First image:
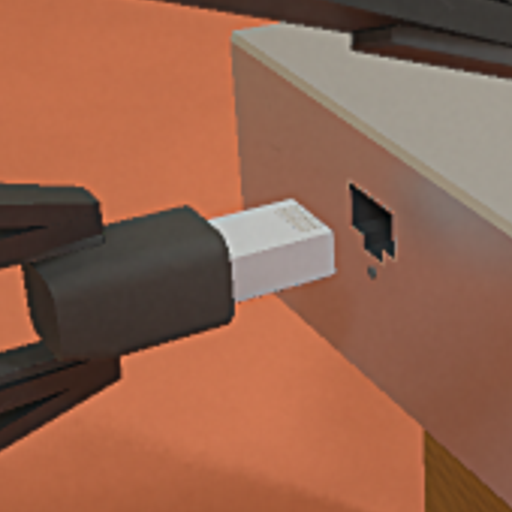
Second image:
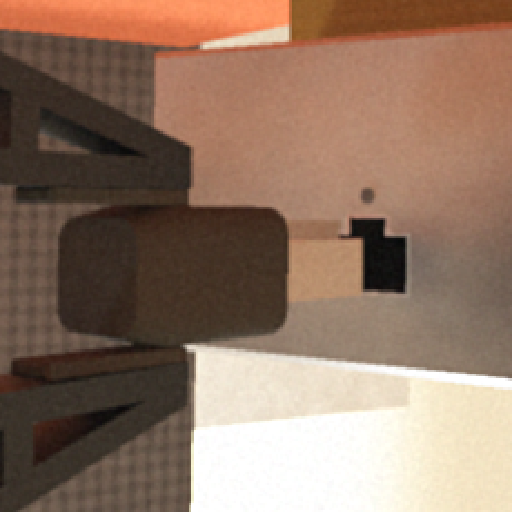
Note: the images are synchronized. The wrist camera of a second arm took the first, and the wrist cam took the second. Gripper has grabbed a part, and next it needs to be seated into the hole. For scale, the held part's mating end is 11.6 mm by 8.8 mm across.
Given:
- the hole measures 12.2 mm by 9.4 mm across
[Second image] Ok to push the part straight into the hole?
Yes. It's lined up and straight, so slide it straight in.
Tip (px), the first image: [314, 235]
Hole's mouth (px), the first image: [371, 220]
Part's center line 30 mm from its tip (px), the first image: [97, 294]
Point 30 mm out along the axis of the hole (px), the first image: [166, 274]
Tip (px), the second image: [324, 265]
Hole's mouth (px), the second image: [367, 263]
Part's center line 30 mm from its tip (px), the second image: [146, 274]
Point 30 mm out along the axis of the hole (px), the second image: [207, 271]
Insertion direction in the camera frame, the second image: [0.59, 0.03, 0.81]
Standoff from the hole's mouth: 9 mm
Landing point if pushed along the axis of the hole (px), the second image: [366, 263]
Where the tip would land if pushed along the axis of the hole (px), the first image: [372, 220]
